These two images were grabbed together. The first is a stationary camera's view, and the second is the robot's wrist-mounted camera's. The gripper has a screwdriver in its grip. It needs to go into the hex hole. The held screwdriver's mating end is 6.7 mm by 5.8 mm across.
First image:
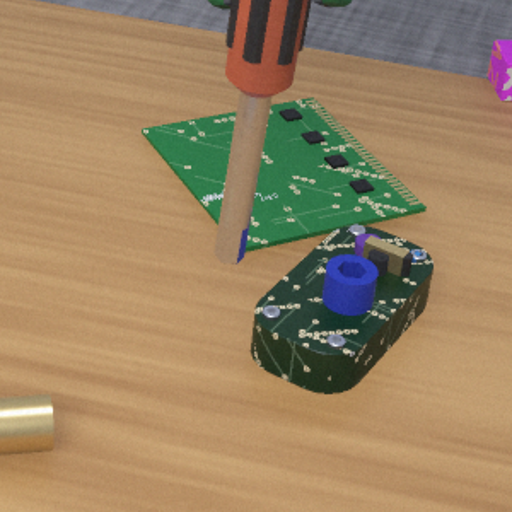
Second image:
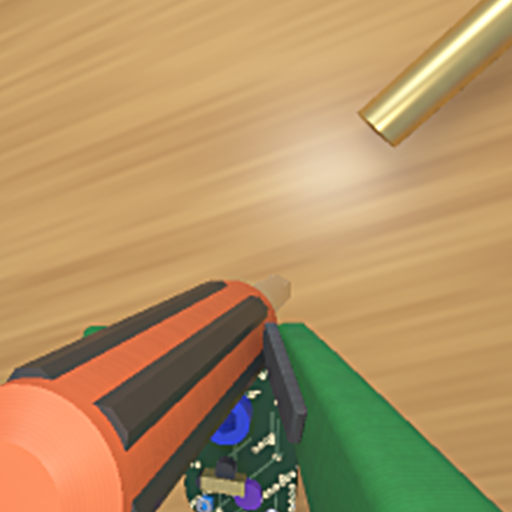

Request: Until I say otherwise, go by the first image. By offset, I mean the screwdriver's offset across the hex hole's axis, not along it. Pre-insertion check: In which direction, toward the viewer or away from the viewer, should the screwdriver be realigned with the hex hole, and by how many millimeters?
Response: Away from the viewer, 27.8 mm

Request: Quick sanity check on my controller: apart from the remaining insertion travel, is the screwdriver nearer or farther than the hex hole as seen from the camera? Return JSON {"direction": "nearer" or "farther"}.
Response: {"direction": "nearer"}

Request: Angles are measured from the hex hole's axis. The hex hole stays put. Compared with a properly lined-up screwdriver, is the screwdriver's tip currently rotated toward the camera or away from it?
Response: The tip is rotated 4° away from the camera.

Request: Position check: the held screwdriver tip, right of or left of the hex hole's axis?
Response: Left

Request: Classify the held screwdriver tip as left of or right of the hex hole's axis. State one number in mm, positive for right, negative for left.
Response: -28.4
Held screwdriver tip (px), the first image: (228, 256)
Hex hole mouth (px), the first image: (352, 269)
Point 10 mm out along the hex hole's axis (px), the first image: (357, 235)
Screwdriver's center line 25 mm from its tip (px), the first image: (244, 165)
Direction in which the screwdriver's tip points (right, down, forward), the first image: [-0.12, 0.80, 0.59]
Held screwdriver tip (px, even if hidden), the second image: (276, 288)
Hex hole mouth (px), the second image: (223, 420)
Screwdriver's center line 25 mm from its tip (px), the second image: (256, 304)
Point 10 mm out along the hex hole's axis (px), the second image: (217, 434)
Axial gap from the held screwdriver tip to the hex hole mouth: 18.9 mm
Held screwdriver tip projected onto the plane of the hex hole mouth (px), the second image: (282, 276)
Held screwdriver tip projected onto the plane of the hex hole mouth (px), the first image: (222, 324)

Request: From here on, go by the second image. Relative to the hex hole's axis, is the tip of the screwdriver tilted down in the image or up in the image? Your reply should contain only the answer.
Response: Down
